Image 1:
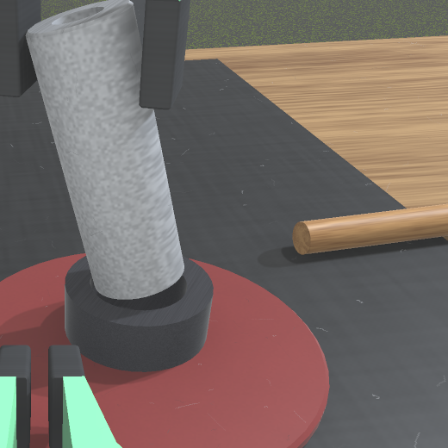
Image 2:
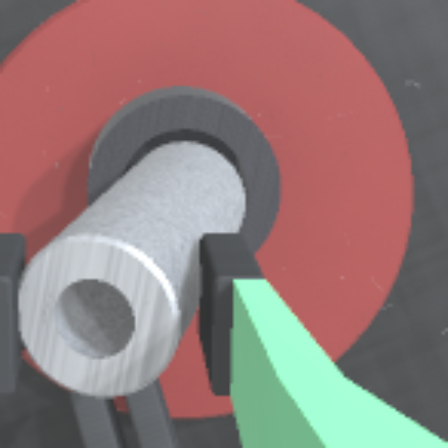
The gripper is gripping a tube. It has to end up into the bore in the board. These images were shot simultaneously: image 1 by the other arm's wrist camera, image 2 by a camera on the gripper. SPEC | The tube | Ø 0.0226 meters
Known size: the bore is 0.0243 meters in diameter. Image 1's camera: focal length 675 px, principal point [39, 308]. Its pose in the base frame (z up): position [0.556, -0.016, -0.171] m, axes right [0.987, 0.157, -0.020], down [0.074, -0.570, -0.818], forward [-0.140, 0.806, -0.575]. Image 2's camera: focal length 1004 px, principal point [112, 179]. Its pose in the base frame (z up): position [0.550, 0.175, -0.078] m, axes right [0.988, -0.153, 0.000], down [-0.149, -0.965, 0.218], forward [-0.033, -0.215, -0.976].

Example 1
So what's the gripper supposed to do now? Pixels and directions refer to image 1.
Swing the tube's tail end 15° right, pivoting on its tip. Move the tube 0.9 mm away from the camera. Then push it straight in.
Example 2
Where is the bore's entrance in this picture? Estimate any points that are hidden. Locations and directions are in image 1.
[138, 282]
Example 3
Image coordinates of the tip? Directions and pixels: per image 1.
[138, 274]
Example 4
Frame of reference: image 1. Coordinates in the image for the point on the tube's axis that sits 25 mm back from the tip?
[116, 182]
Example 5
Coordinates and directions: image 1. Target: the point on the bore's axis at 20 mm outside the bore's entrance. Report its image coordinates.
[143, 211]
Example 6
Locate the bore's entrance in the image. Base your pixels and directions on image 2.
[184, 192]
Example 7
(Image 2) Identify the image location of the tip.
[185, 200]
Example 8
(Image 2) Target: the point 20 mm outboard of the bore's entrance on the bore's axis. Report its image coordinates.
[192, 218]
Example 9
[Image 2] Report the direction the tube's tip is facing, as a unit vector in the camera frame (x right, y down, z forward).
[0.26, -0.23, 0.94]
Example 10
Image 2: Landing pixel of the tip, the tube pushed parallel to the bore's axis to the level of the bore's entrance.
[184, 196]
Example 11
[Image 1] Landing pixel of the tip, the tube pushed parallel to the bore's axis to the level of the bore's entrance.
[137, 284]
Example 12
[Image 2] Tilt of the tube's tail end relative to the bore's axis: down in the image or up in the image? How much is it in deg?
1° down
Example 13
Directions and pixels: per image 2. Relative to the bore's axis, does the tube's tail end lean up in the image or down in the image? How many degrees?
1° down
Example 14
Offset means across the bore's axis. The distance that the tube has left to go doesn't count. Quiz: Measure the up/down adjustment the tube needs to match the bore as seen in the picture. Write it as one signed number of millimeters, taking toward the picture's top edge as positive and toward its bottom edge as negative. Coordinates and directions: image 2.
+0.9 mm
